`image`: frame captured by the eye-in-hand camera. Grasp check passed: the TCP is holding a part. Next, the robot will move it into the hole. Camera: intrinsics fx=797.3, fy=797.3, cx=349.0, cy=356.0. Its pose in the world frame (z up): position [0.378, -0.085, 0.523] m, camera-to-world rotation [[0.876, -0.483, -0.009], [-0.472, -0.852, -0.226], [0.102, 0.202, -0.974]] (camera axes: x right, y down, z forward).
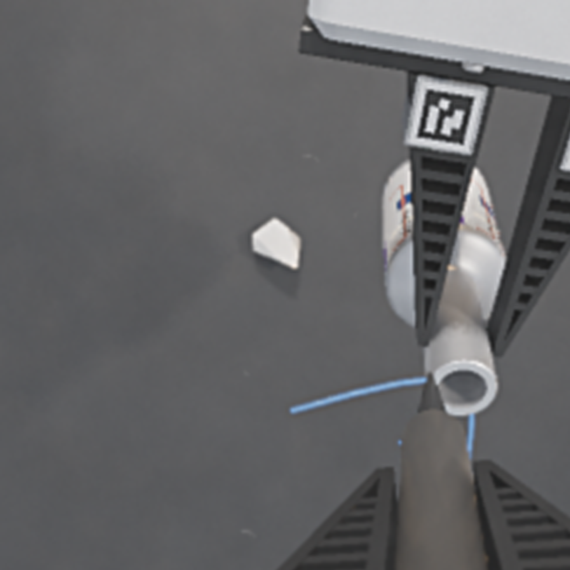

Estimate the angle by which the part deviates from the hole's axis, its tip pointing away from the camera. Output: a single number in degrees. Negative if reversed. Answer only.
+22

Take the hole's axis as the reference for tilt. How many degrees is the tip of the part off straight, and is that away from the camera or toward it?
22°, away from the camera

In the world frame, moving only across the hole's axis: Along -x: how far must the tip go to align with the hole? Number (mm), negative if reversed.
-5

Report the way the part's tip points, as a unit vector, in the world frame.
[0.19, -0.04, -0.98]

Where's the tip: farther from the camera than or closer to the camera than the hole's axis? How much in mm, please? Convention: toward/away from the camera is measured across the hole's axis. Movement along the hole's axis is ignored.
Closer, 9 mm

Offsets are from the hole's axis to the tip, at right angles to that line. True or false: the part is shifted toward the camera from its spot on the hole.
True

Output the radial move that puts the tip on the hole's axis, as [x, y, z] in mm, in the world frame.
[5.5, -10.6, -1.8]
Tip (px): [430, 375]
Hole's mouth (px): [462, 389]
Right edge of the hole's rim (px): [487, 386]
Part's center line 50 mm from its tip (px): [433, 440]
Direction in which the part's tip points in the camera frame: [0.08, -0.25, 0.96]
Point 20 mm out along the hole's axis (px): [469, 437]
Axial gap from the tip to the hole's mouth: 3 mm
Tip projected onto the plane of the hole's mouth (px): [429, 368]
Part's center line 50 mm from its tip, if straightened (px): [443, 511]
